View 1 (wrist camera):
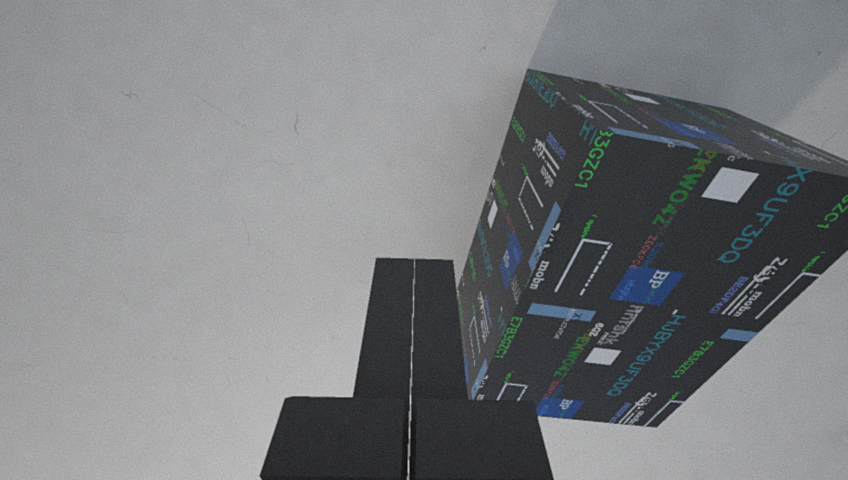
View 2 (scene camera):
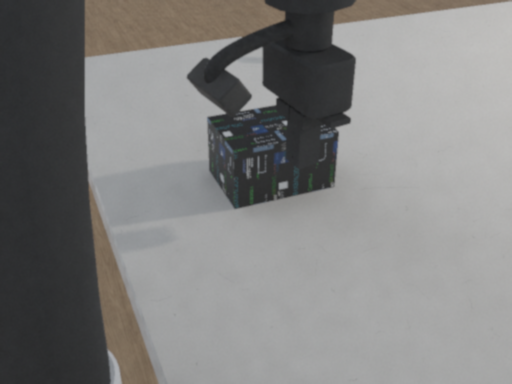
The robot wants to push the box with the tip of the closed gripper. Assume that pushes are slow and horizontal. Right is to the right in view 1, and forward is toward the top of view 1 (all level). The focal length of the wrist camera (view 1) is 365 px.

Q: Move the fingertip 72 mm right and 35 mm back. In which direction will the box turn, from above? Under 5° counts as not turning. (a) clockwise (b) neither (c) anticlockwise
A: c

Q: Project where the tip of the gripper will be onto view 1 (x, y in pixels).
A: [609, 356]

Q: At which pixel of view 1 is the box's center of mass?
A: [596, 260]

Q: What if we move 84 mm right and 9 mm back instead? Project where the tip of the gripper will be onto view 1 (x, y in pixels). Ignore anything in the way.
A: [671, 305]
